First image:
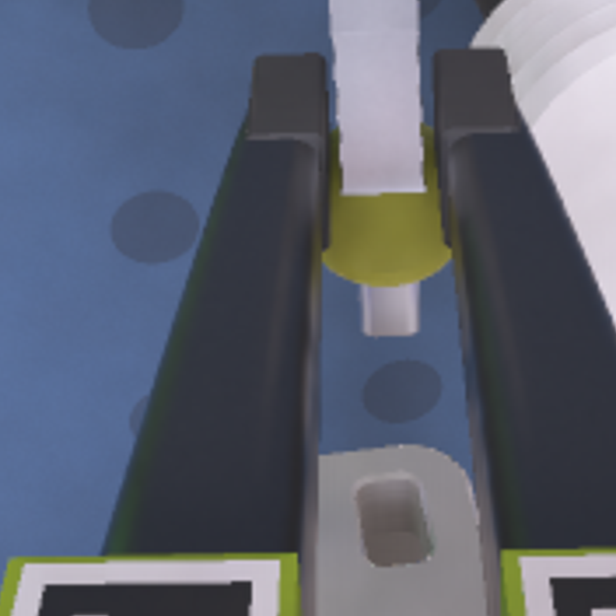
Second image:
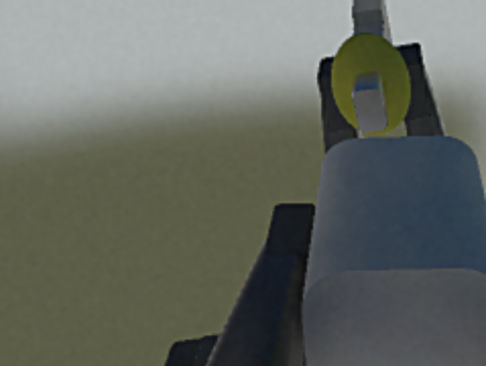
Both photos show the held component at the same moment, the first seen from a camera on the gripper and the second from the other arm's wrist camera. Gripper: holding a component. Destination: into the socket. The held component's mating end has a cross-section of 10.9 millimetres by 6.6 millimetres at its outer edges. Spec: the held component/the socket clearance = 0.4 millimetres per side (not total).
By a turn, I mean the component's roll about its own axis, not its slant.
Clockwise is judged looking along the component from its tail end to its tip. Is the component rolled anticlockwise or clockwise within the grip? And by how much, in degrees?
0.0 degrees
